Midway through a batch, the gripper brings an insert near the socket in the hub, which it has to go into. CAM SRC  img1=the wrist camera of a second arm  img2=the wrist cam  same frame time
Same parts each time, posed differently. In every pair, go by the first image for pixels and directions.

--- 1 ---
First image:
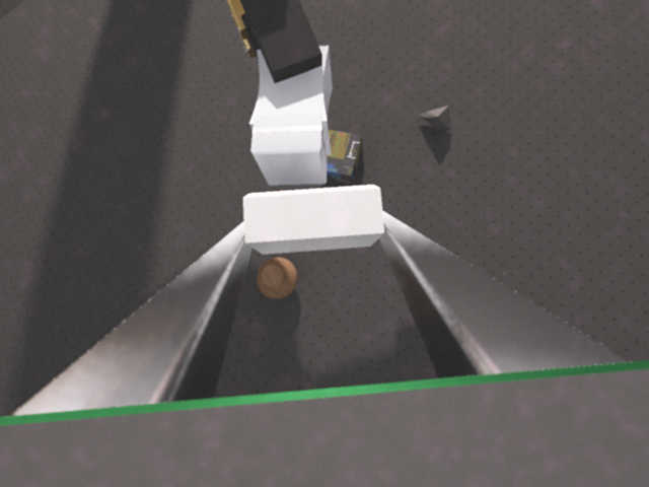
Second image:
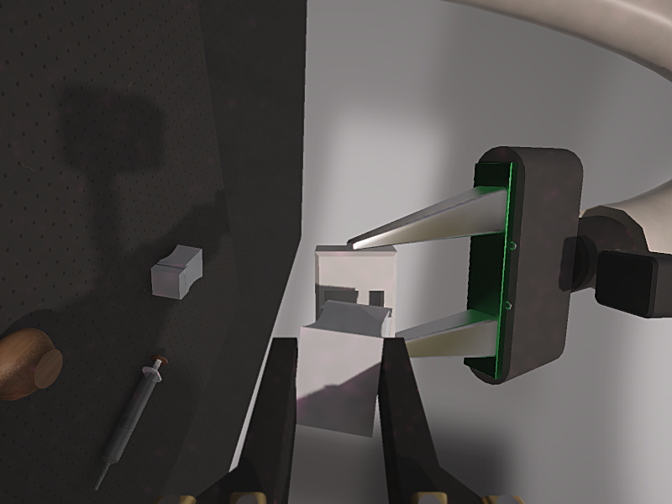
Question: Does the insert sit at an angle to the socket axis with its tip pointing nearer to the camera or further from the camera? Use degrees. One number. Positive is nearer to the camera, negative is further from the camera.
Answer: 9.2
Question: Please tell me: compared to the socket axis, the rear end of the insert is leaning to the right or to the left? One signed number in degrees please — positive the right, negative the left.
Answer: 6.0
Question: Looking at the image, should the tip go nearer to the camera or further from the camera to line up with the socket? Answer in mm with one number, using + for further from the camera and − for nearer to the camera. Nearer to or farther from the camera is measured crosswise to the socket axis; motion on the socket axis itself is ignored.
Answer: 0.9
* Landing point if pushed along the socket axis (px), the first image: [293, 202]
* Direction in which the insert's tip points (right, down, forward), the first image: [-0.02, 0.95, -0.30]

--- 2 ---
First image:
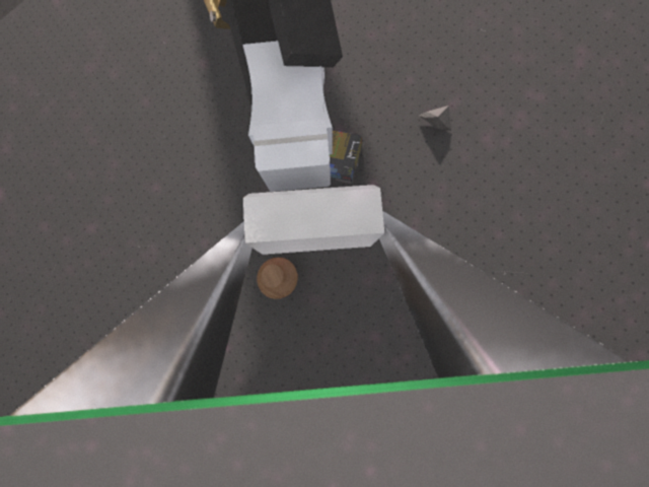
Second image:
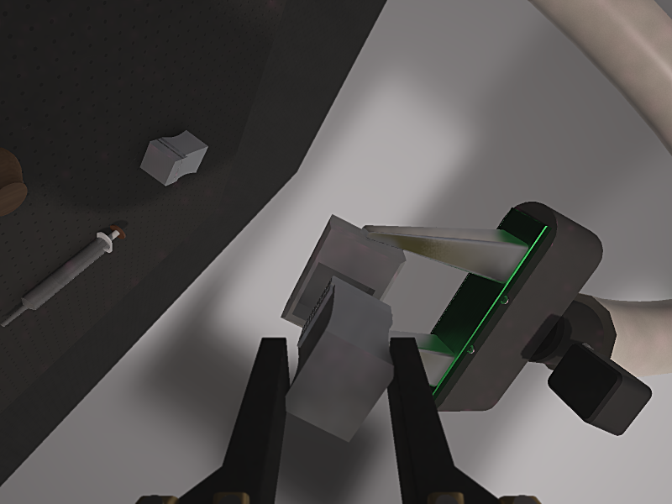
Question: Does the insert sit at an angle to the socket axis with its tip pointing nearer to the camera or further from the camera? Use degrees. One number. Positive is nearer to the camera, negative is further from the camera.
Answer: 0.8
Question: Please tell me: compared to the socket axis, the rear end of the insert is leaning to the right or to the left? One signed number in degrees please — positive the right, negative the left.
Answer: -0.9
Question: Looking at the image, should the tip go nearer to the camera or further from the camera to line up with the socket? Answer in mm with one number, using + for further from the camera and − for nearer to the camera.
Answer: 6.3
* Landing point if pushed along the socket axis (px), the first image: [297, 198]
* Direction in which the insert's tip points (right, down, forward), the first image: [0.09, 0.98, -0.15]

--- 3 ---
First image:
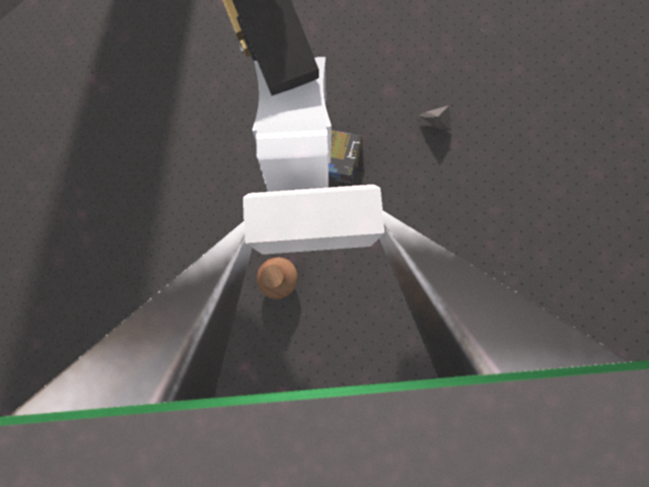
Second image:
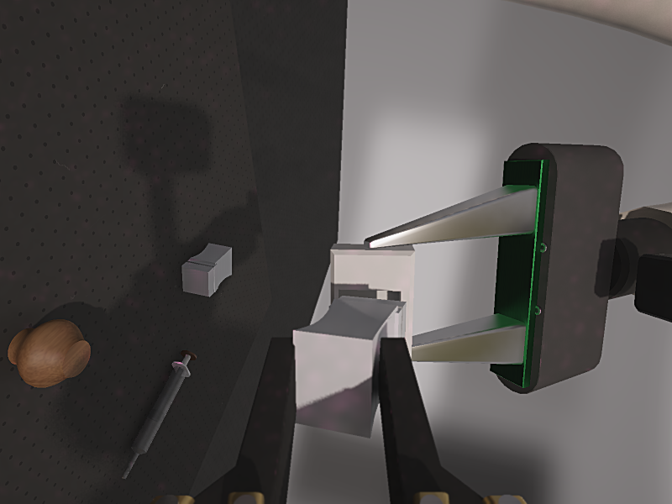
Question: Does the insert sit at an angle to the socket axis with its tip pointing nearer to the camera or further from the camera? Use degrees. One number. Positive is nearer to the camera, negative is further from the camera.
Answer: 13.9
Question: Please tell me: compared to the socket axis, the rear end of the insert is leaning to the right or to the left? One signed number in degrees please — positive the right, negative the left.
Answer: 1.6
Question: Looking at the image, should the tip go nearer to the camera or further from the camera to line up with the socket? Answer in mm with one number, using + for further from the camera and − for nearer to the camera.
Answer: 2.0
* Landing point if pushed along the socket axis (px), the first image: [297, 201]
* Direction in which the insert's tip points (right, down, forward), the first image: [0.06, 0.93, -0.37]

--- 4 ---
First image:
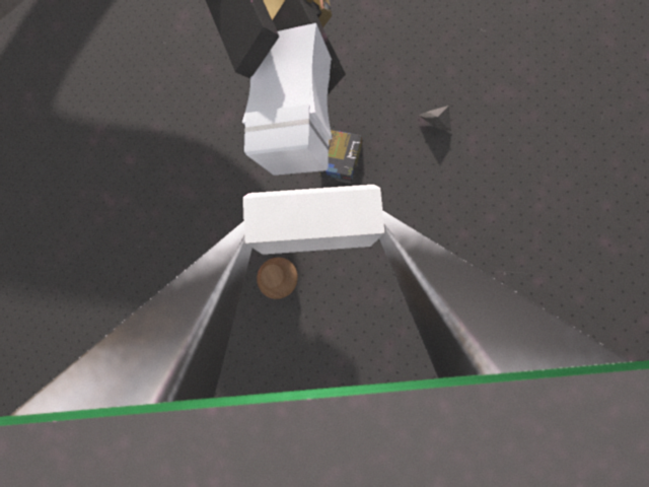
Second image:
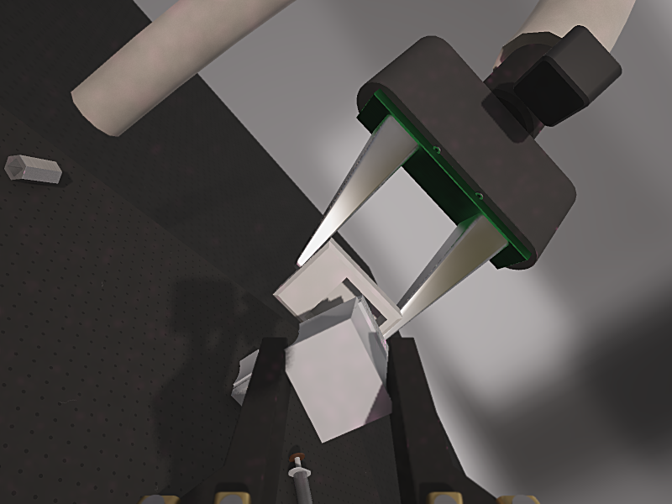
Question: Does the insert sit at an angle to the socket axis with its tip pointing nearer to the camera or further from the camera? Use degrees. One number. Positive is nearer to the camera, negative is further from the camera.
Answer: -0.6
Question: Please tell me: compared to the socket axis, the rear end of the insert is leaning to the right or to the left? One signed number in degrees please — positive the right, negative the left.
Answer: 4.8
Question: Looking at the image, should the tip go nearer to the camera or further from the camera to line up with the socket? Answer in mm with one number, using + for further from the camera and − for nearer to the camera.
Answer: -0.8
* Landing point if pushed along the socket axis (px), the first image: [291, 203]
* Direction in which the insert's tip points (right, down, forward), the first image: [-0.01, 0.99, -0.13]

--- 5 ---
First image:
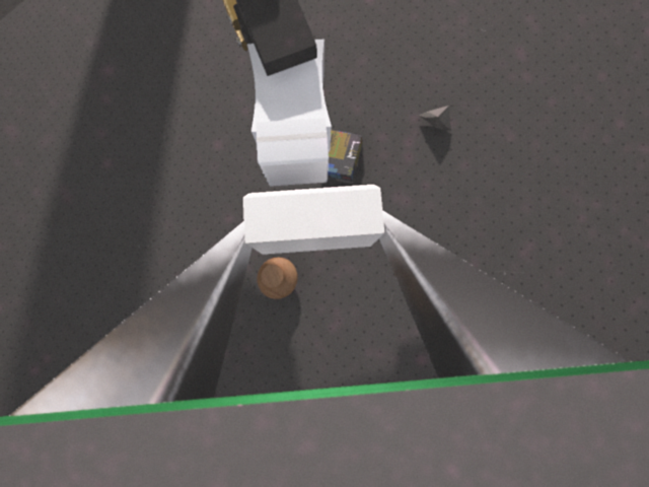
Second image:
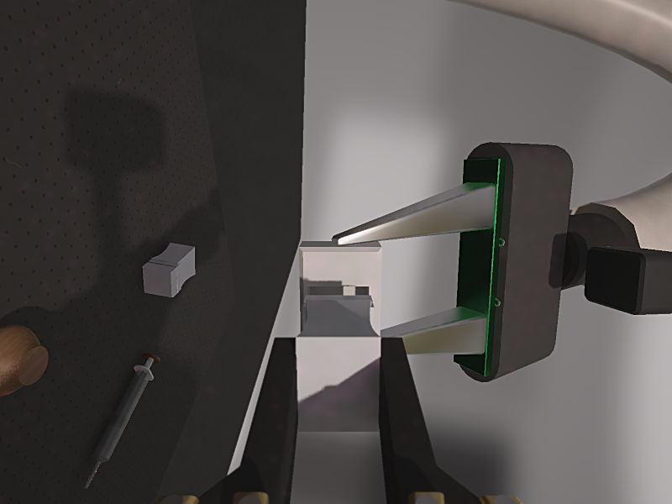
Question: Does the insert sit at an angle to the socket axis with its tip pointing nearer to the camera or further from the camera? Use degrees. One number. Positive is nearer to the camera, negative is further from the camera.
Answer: 0.0
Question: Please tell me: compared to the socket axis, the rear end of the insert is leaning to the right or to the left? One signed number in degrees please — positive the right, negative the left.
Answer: 0.0
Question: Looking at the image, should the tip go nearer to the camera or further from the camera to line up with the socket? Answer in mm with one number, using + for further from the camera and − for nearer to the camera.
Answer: 0.0
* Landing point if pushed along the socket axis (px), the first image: [297, 202]
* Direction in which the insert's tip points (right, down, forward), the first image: [0.07, 0.99, -0.14]

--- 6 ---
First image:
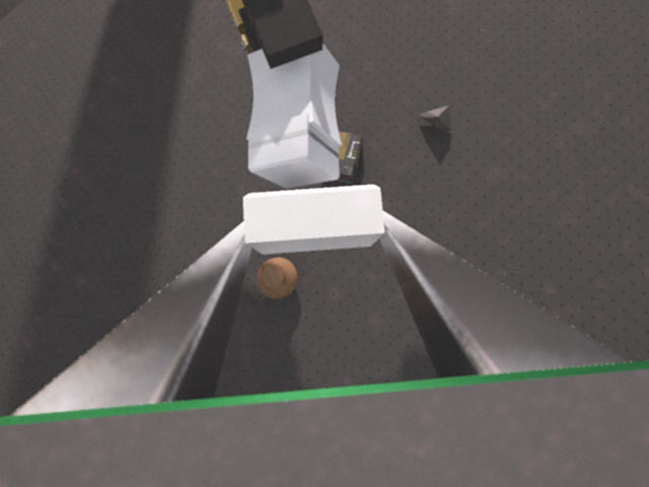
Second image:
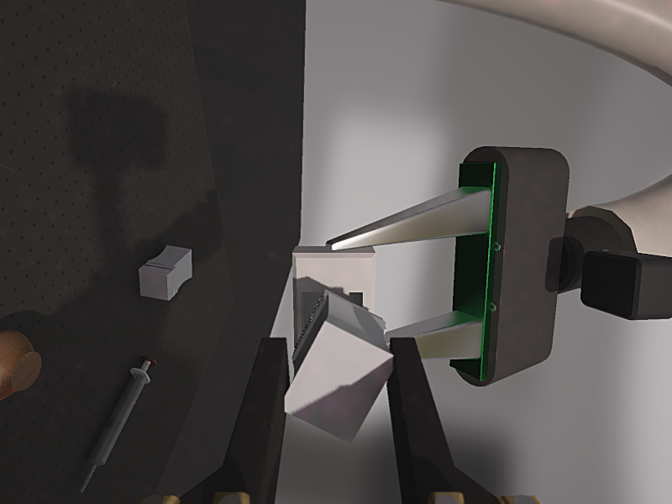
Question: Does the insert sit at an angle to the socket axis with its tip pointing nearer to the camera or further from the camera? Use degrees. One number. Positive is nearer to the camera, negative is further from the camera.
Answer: 0.1
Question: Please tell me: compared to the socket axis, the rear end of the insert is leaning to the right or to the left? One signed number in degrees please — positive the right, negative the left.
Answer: 3.2
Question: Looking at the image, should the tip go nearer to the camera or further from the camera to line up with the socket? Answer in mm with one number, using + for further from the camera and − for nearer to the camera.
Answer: 3.0
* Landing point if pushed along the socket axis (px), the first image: [297, 200]
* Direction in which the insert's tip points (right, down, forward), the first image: [0.02, 0.99, -0.14]
